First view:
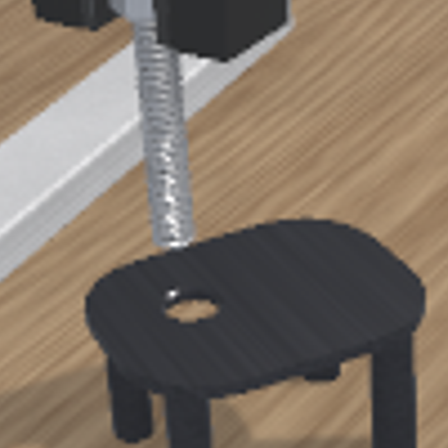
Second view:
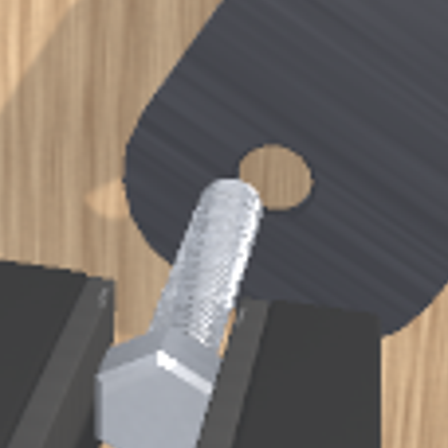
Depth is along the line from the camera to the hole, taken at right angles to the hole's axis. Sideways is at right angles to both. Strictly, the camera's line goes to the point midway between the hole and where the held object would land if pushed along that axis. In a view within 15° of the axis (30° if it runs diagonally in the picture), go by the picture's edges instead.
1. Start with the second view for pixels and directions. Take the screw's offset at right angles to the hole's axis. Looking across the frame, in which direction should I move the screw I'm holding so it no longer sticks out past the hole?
To the right.
